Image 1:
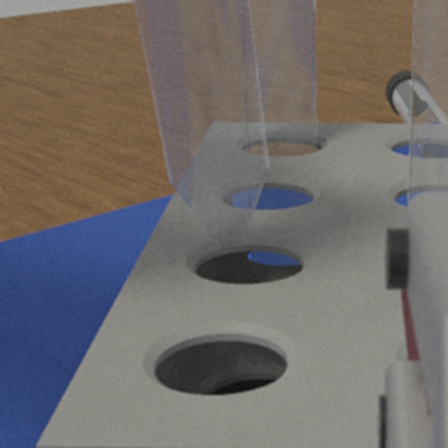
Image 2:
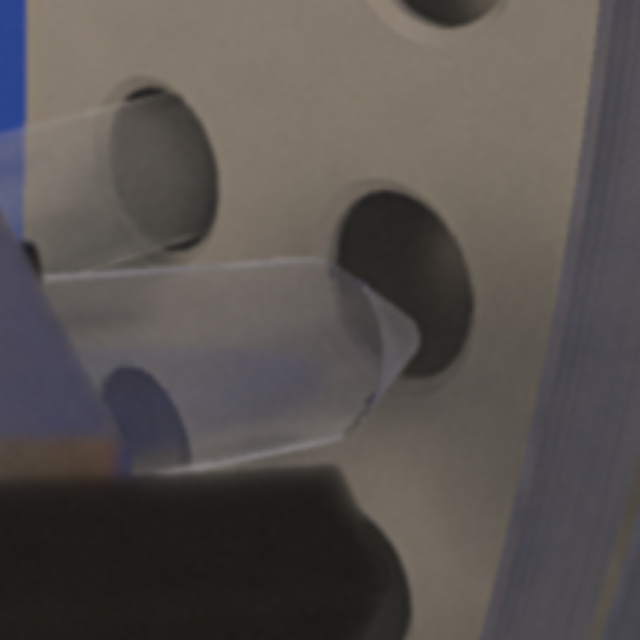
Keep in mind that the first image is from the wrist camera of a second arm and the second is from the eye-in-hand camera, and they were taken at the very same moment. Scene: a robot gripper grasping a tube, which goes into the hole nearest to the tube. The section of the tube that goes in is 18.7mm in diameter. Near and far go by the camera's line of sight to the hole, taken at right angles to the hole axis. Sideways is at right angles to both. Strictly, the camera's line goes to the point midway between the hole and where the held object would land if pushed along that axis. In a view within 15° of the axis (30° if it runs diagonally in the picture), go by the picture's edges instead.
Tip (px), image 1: (230,243)
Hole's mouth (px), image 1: (248,258)
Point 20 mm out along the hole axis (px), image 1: (244,158)
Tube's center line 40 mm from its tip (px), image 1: (200,52)
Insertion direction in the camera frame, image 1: [0.00, 0.90, 0.45]
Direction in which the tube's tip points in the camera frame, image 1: [0.05, 0.77, 0.64]
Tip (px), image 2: (401,337)
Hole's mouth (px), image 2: (389,289)
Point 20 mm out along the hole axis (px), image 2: (259,341)
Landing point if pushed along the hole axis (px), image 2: (411,333)
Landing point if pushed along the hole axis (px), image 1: (231,251)
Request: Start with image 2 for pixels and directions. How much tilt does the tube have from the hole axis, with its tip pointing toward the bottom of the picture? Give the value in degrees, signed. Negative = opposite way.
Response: +9
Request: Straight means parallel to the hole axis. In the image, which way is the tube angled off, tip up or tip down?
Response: Tip down
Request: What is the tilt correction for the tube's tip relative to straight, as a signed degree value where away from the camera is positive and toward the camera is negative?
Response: -11°
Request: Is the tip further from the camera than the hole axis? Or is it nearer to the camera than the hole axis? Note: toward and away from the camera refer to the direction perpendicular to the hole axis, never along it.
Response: Nearer
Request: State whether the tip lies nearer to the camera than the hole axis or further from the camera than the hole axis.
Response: Nearer
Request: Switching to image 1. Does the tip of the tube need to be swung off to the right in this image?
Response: No.
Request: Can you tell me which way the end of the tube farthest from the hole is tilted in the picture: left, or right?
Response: Left
